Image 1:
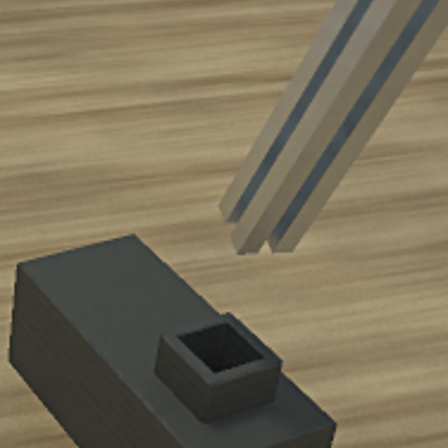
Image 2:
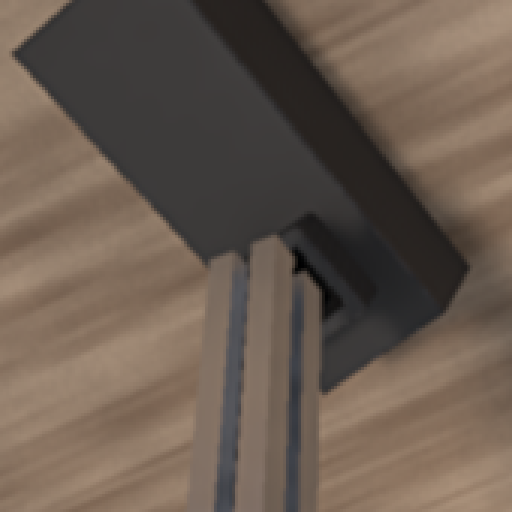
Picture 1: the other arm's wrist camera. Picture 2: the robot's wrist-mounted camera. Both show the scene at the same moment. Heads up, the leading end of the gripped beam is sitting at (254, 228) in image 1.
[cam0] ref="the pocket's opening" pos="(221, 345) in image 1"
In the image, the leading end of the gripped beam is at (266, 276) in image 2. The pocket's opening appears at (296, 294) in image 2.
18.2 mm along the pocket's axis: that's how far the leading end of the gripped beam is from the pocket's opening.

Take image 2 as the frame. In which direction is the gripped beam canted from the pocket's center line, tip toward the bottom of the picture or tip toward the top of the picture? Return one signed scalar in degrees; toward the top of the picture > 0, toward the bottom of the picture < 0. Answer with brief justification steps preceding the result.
Tip at (266, 276)
30 mm back along its center line: (258, 426)
If it were straight, that would be at (185, 359)
The difference has a component of 79.3 px toward the bottom of the picture
At about 8.24 px/mm, that's 79.3 / 8.24 = 9.6 mm
Its tail end leans asin(9.6 / 30) = 19° that way, so its tip points toward the top of the picture
Answer: 19
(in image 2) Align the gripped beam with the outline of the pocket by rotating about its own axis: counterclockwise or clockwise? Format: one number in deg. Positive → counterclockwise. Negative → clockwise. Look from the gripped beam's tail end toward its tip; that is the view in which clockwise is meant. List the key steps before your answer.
Across its tip, its midline runs from (234, 289) to (299, 263)
Matched to the pocket, that would run from (240, 295) to (293, 257)
So it's rolled about 13° clockwise
Answer: 13
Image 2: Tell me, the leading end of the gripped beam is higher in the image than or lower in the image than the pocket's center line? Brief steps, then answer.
Tip at (266, 276), pocket at (296, 294)
Gap along the axis ≈ 18.2 mm
Pushed straight in, it lands at (305, 237)
Its miss has a component of 58.9 px toward the top of the picture
Scale that way ≈ 6.87 px/mm
Offset = 58.9 / 6.87 = 8.6 mm
Answer: higher
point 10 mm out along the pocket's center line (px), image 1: (230, 297)
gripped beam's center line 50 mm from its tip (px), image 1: (390, 13)
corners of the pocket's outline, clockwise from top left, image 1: (177, 335), (227, 320), (265, 356), (214, 372)
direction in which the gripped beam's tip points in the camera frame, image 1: [-0.17, 0.62, 0.76]
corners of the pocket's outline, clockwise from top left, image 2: (246, 283), (295, 247), (346, 305), (297, 339)
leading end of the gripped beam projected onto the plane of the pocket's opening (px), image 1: (237, 316)
